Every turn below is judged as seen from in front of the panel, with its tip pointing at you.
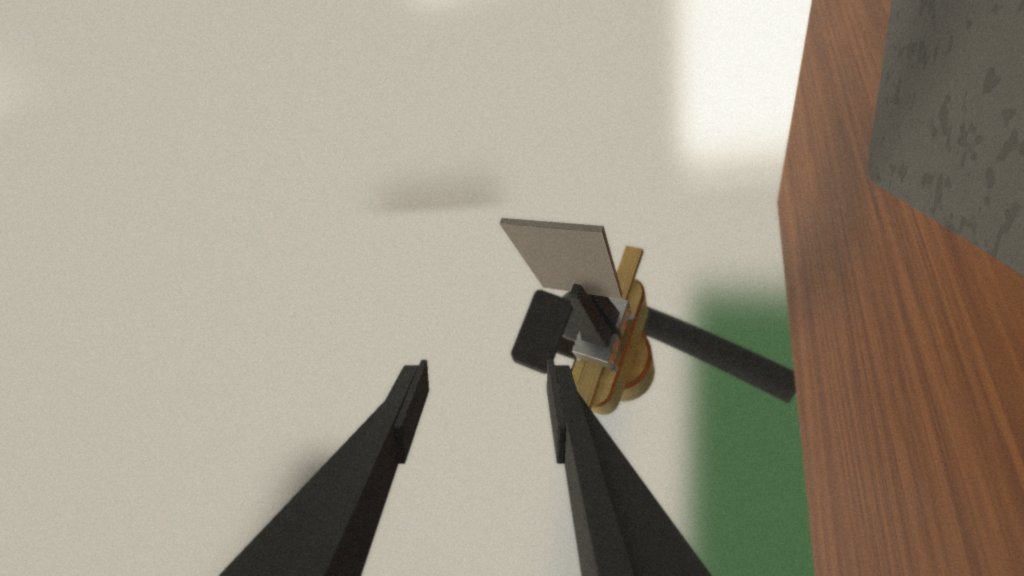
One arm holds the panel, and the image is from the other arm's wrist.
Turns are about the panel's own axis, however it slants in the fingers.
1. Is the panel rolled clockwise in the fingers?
No
